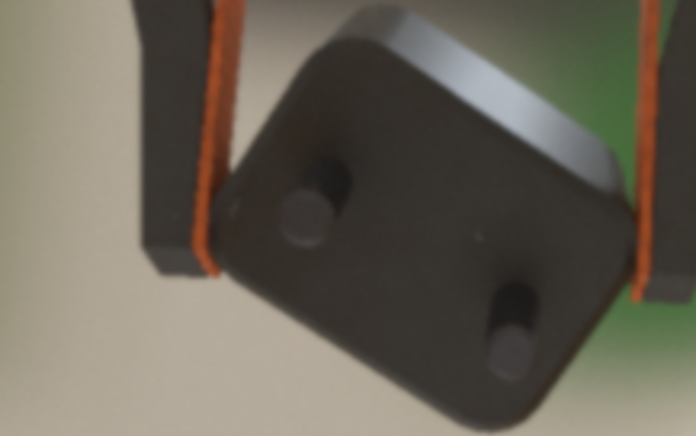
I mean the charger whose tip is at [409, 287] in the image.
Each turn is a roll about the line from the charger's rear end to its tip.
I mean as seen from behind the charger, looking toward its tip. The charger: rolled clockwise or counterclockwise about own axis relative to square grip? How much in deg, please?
Counterclockwise, 31°
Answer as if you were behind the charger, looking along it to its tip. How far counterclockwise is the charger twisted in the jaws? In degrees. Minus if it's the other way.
31
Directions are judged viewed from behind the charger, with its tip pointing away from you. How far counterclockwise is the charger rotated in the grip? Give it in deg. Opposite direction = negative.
31
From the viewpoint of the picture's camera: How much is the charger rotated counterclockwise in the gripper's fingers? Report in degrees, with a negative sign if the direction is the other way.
-31
